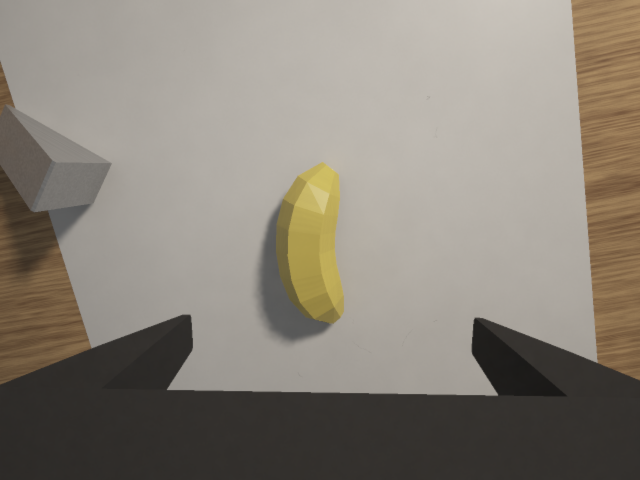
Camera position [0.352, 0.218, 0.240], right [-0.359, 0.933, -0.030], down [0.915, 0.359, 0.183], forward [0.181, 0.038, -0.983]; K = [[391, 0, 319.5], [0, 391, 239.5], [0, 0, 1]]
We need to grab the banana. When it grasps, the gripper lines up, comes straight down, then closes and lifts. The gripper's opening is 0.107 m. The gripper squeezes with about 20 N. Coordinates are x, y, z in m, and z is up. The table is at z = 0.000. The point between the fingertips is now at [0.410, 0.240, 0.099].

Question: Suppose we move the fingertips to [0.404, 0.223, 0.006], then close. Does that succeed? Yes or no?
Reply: Yes
